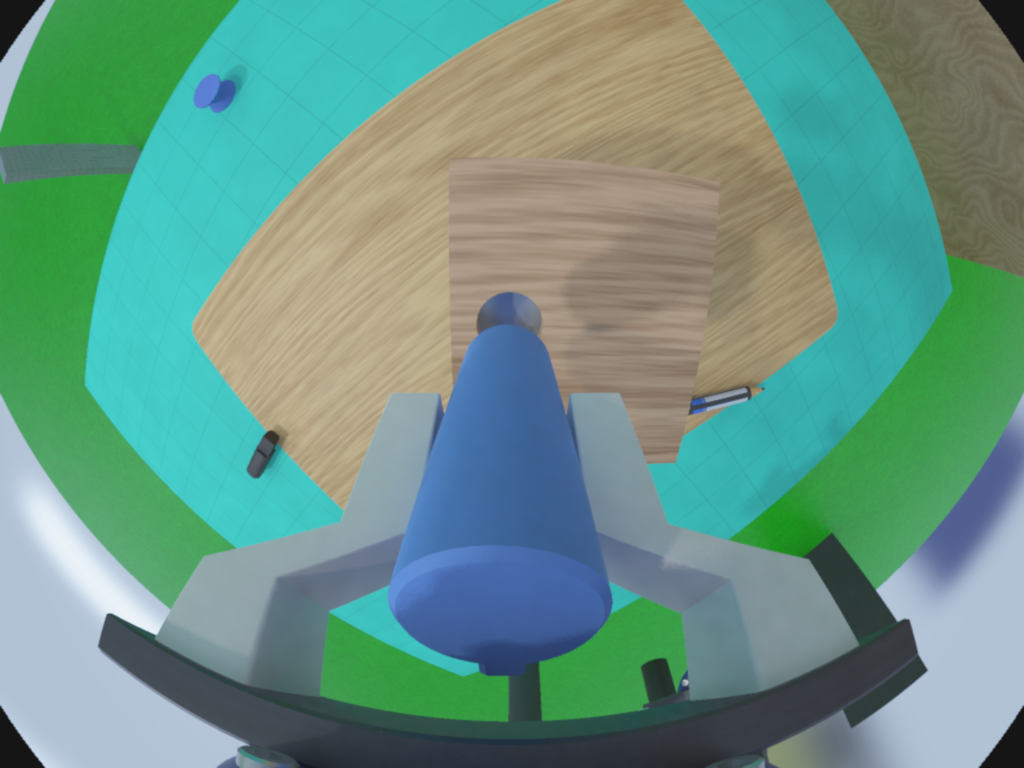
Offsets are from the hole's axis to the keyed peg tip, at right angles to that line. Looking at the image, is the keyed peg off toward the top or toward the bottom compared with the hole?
It's off toward the bottom of the image.
